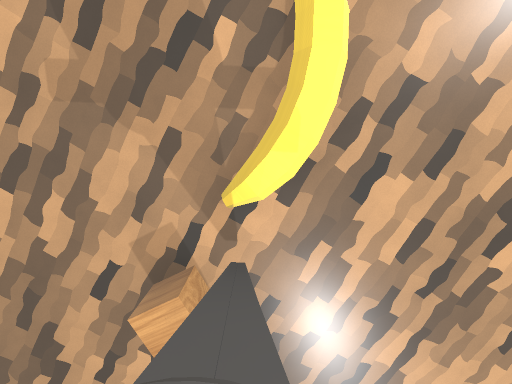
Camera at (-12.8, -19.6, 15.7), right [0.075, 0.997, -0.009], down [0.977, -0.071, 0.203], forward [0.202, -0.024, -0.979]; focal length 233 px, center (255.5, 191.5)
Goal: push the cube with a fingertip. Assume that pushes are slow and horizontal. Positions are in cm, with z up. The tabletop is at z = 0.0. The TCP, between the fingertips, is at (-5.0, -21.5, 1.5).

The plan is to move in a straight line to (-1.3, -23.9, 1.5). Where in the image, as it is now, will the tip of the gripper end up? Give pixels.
(207, 314)

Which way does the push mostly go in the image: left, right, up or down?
down

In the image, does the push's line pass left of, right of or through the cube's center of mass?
Right of it

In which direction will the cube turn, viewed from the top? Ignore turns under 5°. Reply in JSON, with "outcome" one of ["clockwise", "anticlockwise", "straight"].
{"outcome": "clockwise"}
